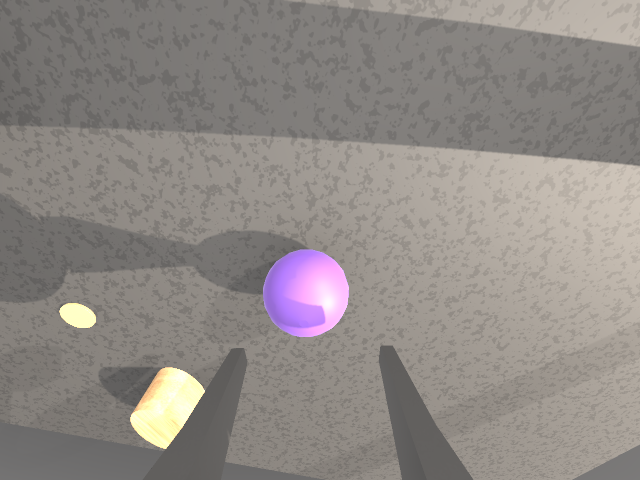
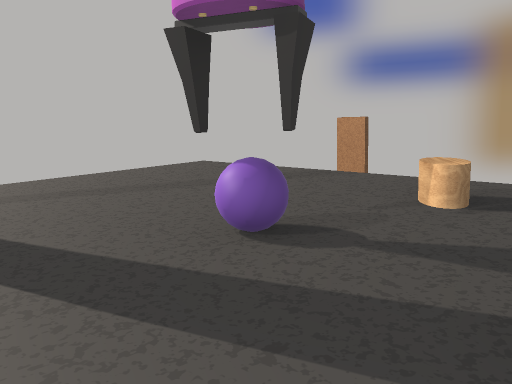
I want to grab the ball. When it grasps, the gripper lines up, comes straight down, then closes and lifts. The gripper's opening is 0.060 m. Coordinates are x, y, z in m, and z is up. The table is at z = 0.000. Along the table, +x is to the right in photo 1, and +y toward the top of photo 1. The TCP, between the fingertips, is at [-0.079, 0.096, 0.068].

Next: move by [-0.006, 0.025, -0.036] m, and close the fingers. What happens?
A finger catches its edge, and pushes it aside.

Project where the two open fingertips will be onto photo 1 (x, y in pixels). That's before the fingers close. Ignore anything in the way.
[246, 264] and [358, 262]
